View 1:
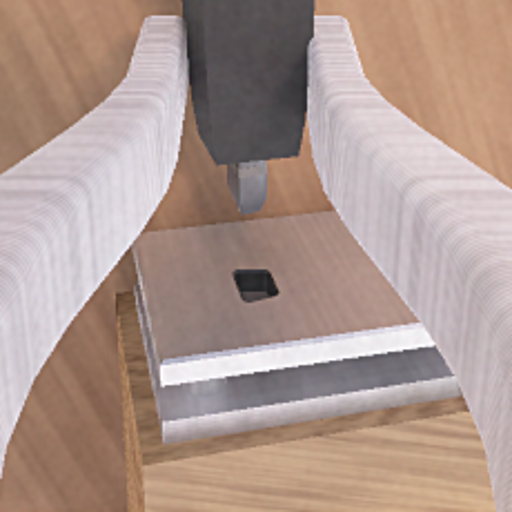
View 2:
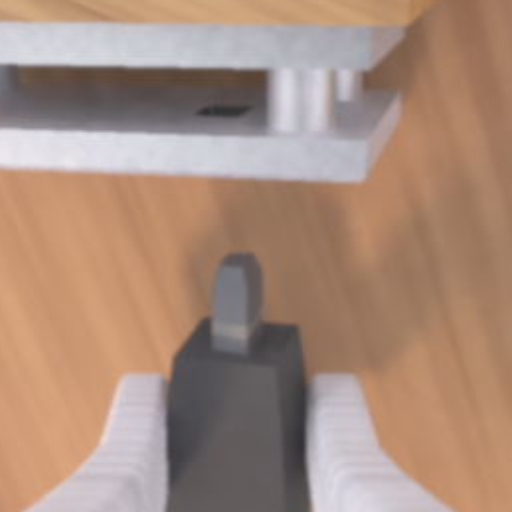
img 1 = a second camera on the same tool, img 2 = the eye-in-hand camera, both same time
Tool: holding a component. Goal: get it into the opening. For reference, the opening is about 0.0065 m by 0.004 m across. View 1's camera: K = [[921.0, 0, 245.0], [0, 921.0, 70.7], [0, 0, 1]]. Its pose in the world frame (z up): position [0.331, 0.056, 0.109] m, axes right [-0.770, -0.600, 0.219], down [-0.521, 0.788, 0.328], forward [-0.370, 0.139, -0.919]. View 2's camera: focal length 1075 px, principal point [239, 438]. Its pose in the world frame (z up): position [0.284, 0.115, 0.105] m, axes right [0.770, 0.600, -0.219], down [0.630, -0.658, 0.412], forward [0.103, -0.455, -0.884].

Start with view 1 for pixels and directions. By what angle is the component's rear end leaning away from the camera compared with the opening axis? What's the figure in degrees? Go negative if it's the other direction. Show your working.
If it were straight, the component would be seen about 62° from end-on
It's seen about 65° from end-on
Its rear end leans 65 - 62 = 3° away from the camera, so its tip points toward the camera
Final answer: 3
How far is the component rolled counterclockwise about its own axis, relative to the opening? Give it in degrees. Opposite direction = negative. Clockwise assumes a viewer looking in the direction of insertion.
2
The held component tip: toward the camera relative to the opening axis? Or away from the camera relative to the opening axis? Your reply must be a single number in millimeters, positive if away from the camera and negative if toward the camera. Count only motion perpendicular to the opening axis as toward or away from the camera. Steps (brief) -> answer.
View 1: tip at [247, 206], opening at [255, 284]
View 2: tip at [236, 259], opening at [224, 148]
Let g be the gap along the axis, d the offset away from view 1's camera, and s the offset to the right in view 1
s ≈ -0.9 mm
In view 1 it looks 8.7 mm out along the axis: 0.84 g + 0.54 d = 8.7
In view 2 it looks 9.3 mm out along the axis: 0.99 g - 0.17 d = 9.3
Solving: g = 9.6 mm, d = 1.2 mm
Final answer: 1.2
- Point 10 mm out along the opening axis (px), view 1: [255, 208]
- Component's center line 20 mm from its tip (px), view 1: [245, 37]
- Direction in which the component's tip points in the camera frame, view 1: [0.01, 0.96, 0.29]
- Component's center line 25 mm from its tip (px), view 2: [239, 506]
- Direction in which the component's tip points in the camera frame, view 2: [-0.01, -0.88, -0.47]
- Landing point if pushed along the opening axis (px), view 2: [235, 145]
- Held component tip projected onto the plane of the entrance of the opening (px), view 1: [247, 278]
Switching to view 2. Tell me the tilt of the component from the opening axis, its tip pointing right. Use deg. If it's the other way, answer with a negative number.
0
